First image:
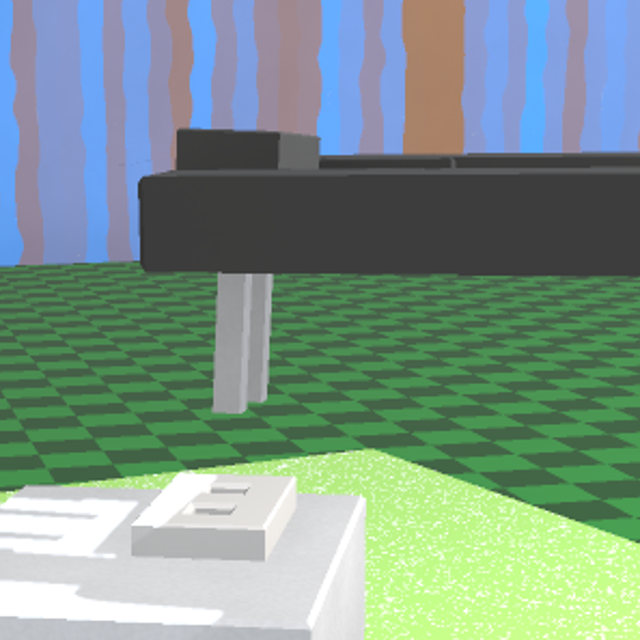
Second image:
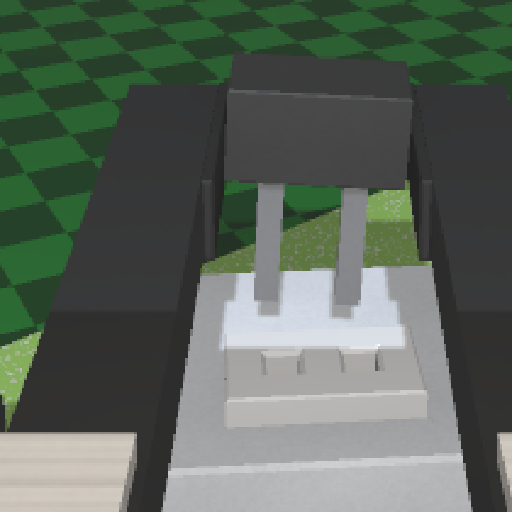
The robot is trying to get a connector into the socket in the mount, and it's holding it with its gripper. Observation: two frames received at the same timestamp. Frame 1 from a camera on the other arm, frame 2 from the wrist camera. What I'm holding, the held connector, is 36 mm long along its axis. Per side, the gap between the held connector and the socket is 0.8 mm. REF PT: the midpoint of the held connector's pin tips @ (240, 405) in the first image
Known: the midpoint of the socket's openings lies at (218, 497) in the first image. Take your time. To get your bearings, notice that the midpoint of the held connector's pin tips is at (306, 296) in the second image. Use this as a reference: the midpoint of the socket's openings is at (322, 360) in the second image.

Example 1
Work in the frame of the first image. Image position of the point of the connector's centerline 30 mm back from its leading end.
(250, 176)

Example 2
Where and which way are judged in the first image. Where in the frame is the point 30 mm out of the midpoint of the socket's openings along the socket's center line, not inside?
(215, 278)

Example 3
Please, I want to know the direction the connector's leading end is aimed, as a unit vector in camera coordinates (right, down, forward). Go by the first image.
[-0.04, 0.98, 0.21]

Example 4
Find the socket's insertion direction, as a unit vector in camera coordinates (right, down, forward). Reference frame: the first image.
[0.02, 0.97, 0.25]

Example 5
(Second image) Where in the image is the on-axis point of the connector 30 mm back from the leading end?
(318, 111)

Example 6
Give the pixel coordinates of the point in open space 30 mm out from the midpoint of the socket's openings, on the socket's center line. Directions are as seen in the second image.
(322, 181)

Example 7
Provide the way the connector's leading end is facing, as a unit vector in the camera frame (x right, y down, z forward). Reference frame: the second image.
[-0.06, 0.95, 0.31]

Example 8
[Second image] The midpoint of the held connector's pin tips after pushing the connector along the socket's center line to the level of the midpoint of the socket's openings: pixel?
(306, 375)

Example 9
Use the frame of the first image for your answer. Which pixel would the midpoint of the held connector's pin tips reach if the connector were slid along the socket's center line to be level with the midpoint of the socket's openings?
(241, 503)

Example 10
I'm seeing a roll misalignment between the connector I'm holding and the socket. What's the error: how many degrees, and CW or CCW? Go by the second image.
4° CW

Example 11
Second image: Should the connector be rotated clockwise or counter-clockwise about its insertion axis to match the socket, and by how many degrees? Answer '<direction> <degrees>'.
counter-clockwise 4

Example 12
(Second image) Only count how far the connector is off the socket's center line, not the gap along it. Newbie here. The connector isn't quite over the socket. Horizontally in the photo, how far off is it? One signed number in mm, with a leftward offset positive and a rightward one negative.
+2.3 mm

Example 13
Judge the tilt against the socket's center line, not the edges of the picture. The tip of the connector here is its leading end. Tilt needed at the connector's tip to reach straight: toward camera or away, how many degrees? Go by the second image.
Toward, 2°

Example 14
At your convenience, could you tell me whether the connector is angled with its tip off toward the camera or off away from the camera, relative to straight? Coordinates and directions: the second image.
Away

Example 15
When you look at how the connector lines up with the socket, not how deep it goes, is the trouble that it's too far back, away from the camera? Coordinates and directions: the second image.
No

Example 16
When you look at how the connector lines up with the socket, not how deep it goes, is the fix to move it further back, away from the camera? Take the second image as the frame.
Yes

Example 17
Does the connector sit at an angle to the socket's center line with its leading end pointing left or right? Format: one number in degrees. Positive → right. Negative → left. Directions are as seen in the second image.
-3
